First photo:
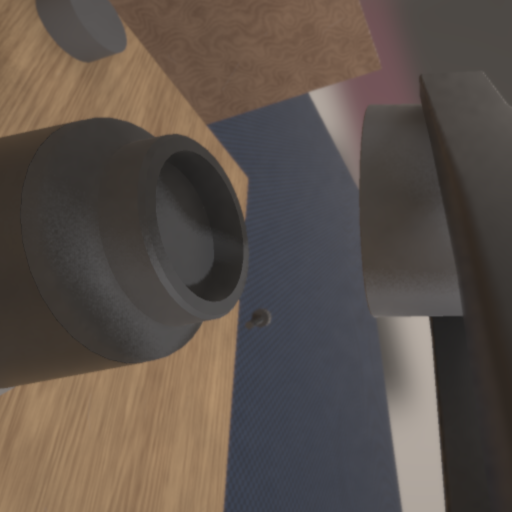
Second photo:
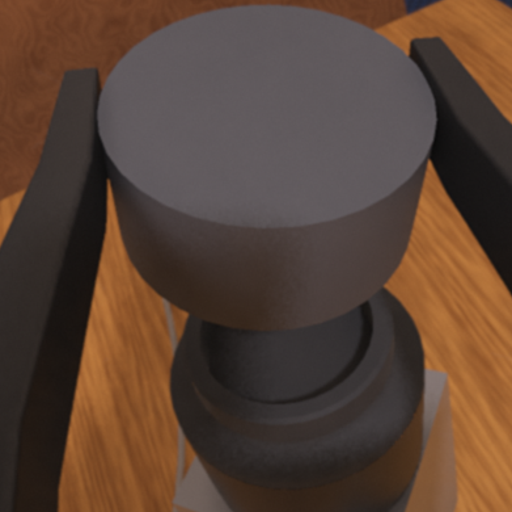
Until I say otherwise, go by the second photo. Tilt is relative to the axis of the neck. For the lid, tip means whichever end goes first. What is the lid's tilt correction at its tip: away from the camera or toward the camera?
The tip needs 5° toward the camera.
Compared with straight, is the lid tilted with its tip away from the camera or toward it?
It's tilted with its tip away from the camera.
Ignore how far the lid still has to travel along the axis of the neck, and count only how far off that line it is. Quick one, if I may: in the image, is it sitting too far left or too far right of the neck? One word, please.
right
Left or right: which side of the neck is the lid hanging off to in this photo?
right
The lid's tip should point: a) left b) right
b
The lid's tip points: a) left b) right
a
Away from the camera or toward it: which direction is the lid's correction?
Away from the camera.
